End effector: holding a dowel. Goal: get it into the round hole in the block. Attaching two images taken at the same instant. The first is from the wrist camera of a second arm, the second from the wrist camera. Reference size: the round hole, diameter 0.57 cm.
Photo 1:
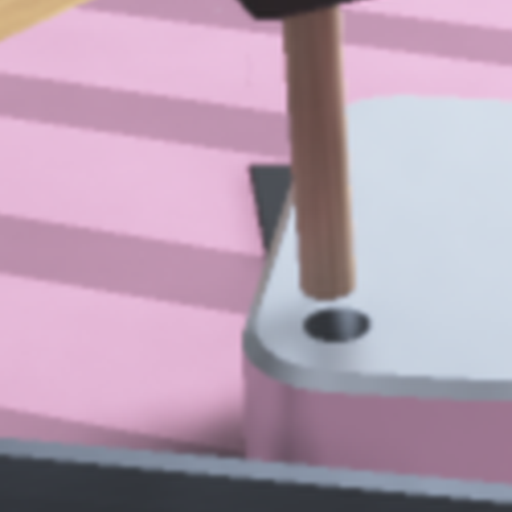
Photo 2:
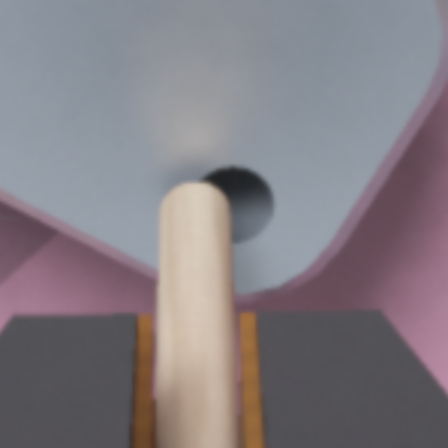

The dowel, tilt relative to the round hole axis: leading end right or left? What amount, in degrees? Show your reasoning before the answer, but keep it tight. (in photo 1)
Leading end at (328, 285)
20 mm back along its center line: (314, 70)
If it were straight, that would be at (323, 66)
The difference has a component of 9.2 px left
At about 12.54 px/mm, that's 9.2 / 12.54 = 0.7 mm
Its rear end leans asin(0.7 / 20) = 2° that way, so its leading end points right
Final answer: Right, 2°
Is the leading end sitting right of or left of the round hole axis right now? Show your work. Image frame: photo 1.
Leading end at (328, 285), round hole at (337, 324)
Gap along the axis ≈ 2.3 mm
Pushed straight in, it lands at (328, 310)
Its miss has a component of 7.9 px left
Scale that way ≈ 12.13 px/mm
Offset = 7.9 / 12.13 = 0.7 mm
Final answer: Left
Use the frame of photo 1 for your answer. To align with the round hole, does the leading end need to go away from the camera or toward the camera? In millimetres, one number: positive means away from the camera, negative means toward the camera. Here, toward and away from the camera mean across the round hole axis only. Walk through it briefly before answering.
Photo 1: leading end at (328, 285), round hole at (337, 324)
Photo 2: leading end at (195, 215), round hole at (232, 204)
Let g be the gap along the axis, d the offset away from photo 1's camera, and s the offset to the right in photo 1
s ≈ -0.7 mm
In photo 1 it looks 3.2 mm out along the axis: 0.86 g + 0.51 d = 3.2
In photo 2 it looks -2.5 mm across the axis (right is positive): -0.93 d + 0.36 s = -2.5
Solving: g = 2.3 mm, d = 2.4 mm
Final answer: -2.4
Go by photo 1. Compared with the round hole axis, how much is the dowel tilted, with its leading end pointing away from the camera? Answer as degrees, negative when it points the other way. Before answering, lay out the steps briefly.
If it were straight, the dowel would be seen about 60° from end-on
It's seen about 58° from end-on
Its rear end leans 60 - 58 = 2° toward the camera, so its leading end points away from the camera
Final answer: 2
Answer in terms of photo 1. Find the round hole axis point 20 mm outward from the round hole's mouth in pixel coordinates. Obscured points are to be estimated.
(332, 105)
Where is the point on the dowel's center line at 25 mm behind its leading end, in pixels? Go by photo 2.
(197, 405)
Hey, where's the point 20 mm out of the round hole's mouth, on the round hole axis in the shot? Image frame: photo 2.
(233, 335)
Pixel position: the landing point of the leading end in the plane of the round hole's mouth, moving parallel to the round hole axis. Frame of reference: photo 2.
(195, 201)
